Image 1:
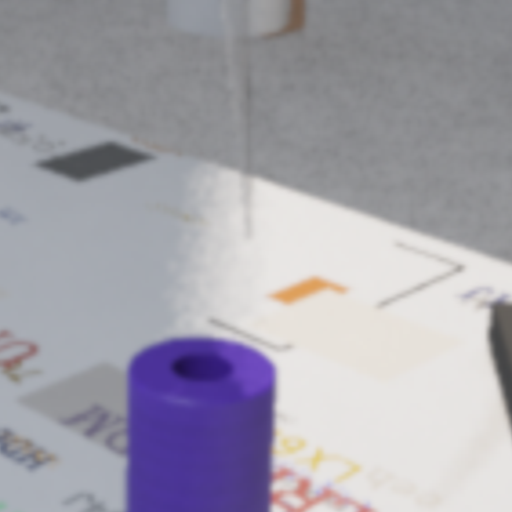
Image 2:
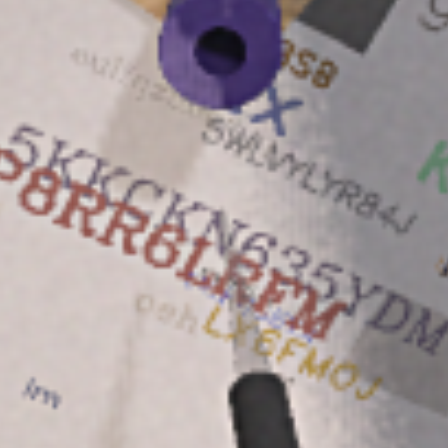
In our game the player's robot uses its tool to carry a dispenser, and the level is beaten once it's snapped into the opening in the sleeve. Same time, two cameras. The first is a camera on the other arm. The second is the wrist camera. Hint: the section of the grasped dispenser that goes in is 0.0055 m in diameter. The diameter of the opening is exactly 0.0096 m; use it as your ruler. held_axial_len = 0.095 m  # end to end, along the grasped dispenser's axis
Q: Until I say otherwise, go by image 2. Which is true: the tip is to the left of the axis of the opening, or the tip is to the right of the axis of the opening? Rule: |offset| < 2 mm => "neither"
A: Right
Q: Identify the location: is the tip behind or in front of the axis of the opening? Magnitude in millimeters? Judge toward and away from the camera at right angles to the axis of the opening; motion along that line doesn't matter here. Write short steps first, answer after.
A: Image 2: tip at (222, 211), opening at (220, 51)
Image 1: tip at (249, 238), opening at (202, 367)
Let g be the gap along the axis, d the offset away from image 2's camera, and s the offset to the right in image 2
s ≈ 2.6 mm
In image 2 it looks 29.0 mm out along the axis: 0.29 g + 0.96 d - 0.02 s = 29.0
In image 1 it looks 21.3 mm out along the axis: 0.9 g + 0.42 d + 0.16 s = 21.3
Solving: g = 10.6 mm, d = 27.1 mm
Answer: Behind, 27.1 mm
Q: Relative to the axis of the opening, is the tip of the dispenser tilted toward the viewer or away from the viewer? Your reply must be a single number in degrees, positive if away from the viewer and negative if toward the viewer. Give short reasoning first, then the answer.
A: Tip at (222, 211)
50 mm back along its center line: (254, 378)
If it were straight, that would be at (214, 359)
The difference has a component of 18.1 px away from the viewer
At about 5.76 px/mm, that's 18.1 / 5.76 = 3.1 mm
Its tail end leans asin(3.1 / 50) = 4° that way, so its tip points toward the viewer
Answer: -4
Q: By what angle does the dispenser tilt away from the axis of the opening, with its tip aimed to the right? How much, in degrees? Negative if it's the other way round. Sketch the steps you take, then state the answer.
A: Tip at (222, 211)
50 mm back along its center line: (254, 378)
If it were straight, that would be at (214, 359)
The difference has a component of 41.5 px to the right
At about 6.89 px/mm, that's 41.5 / 6.89 = 6.0 mm
Its tail end leans asin(6.0 / 50) = 7° that way, so its tip points to the left
Answer: -7
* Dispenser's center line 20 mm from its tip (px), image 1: (241, 119)
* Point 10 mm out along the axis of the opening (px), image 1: (204, 307)
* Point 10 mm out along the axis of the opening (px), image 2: (218, 68)
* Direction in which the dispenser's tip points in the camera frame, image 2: [-0.14, -0.61, 0.78]
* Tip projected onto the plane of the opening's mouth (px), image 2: (223, 187)
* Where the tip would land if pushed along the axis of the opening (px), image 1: (247, 298)
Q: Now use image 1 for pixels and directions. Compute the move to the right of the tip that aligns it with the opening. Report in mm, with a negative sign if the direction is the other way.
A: -6.7
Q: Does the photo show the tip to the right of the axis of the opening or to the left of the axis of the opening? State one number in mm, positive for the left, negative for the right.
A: -6.7
